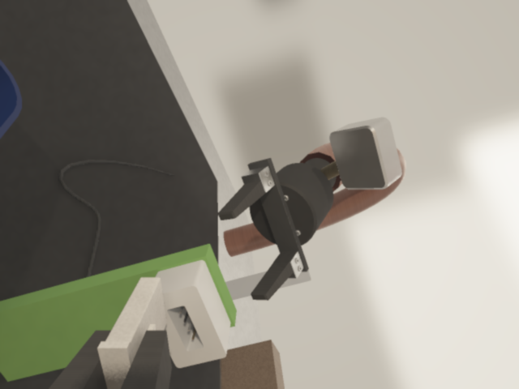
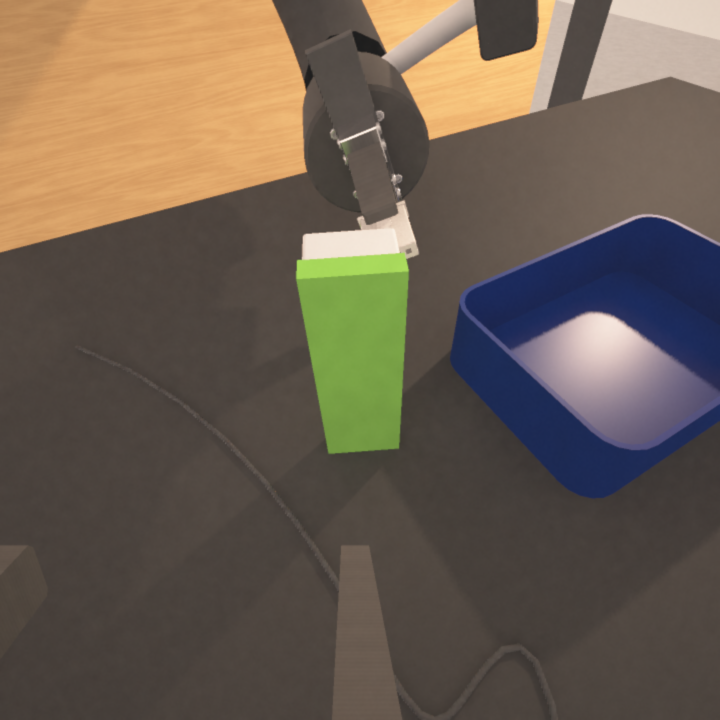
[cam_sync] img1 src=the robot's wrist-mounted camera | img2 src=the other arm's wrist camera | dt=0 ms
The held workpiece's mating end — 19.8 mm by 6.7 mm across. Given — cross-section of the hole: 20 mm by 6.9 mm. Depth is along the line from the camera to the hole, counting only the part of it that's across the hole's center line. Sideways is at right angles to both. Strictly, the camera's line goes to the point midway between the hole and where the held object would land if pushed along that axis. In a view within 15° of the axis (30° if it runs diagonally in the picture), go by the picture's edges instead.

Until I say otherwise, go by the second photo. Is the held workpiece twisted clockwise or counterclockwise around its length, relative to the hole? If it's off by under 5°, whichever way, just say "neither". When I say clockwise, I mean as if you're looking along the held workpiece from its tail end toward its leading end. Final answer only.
Clockwise
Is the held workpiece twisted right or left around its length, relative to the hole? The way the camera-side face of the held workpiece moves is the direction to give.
Left
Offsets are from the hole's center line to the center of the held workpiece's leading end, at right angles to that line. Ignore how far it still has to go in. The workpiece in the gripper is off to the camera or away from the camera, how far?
Away from the camera, 6 mm.
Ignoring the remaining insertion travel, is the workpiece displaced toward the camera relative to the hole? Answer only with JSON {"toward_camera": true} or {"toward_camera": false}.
{"toward_camera": false}
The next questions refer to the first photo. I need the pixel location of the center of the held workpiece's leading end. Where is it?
[154, 301]
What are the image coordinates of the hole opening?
[185, 329]
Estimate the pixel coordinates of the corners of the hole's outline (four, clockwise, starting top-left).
[166, 309], [184, 305], [204, 347], [187, 351]
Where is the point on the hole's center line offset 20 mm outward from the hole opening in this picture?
[171, 376]
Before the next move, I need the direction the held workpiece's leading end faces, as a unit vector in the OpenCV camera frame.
[0.00, -0.37, 0.93]
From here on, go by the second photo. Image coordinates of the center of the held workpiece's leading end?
[393, 256]
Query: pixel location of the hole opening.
[350, 254]
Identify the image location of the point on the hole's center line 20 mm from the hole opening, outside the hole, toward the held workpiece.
[348, 225]
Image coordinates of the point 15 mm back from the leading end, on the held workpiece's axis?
[387, 235]
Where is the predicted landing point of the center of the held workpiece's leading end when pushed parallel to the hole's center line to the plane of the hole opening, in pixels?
[394, 261]
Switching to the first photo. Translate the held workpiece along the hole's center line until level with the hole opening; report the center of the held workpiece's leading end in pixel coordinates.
[156, 295]
